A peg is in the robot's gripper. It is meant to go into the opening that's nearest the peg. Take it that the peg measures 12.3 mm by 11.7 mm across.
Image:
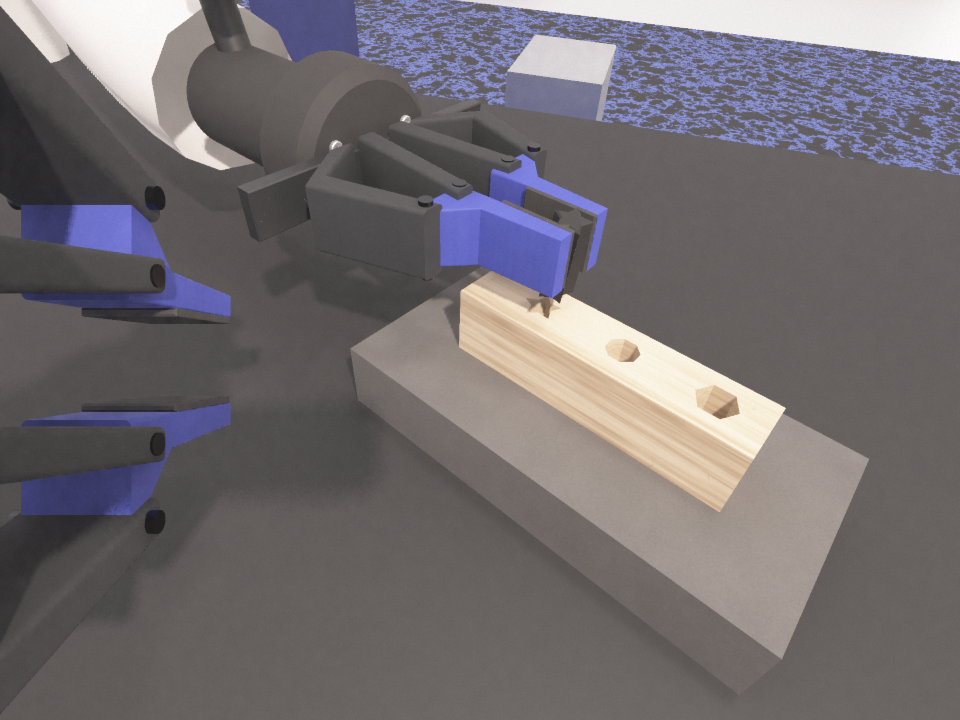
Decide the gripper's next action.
Swing the peg's tail end 3° left and 10° farther from the camera, pivoting on its tip. Move the peg 3.1 mm left and 1.2 mm closer to the camera. Then slide it straight in.
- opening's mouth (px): (541, 306)
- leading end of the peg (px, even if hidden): (553, 291)
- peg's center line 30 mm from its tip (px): (571, 223)
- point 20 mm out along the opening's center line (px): (549, 258)
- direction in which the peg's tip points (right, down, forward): [-0.07, 0.58, 0.81]
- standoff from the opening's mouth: 6.4 mm
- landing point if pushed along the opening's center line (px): (551, 305)
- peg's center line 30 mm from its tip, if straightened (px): (567, 211)
